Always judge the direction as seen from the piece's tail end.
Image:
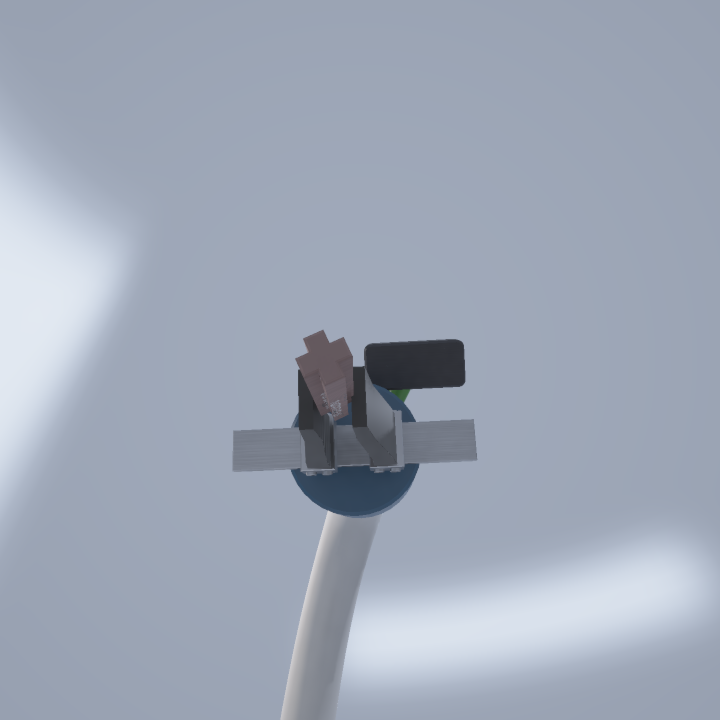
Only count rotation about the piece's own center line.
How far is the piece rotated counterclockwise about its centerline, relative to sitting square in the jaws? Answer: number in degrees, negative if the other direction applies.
-22
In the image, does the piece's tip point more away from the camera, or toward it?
Toward
